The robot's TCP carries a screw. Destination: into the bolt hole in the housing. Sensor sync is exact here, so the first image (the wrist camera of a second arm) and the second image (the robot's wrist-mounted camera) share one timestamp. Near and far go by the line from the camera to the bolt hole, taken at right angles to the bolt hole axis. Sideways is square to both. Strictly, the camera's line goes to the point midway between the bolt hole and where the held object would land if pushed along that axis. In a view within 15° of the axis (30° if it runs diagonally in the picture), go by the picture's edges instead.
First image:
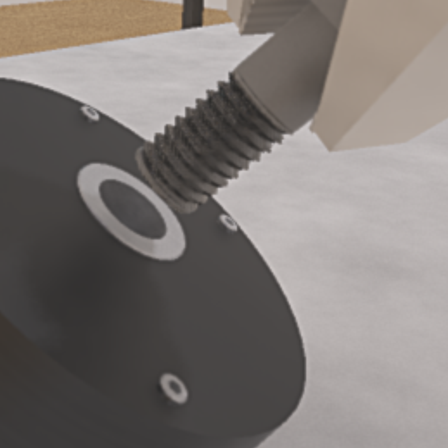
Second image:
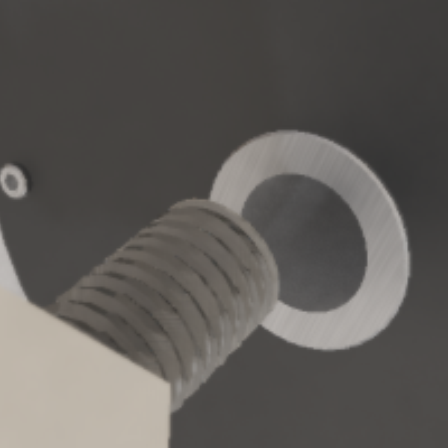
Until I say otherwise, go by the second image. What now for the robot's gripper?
Tilt the screw's back end 8° up in the image and 8° toward the camera, pivoting on its leading end. Move the screw 0.4 cm down in the image and 0.3 cm toward the camera. Then slide it straight in.
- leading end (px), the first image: (162, 181)
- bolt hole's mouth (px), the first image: (132, 208)
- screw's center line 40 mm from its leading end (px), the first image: (299, 71)
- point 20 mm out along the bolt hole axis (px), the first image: (181, 150)
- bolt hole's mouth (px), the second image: (301, 244)
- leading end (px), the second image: (220, 260)
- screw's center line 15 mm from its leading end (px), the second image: (153, 320)
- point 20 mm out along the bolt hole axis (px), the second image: (219, 295)
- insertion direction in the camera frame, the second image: [0.61, -0.31, 0.73]
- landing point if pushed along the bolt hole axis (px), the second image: (271, 229)
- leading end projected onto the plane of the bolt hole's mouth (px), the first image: (131, 218)

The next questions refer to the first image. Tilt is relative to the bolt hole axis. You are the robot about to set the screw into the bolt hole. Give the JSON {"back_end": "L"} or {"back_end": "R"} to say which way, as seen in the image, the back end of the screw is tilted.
{"back_end": "R"}

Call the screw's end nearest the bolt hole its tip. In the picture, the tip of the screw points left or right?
left
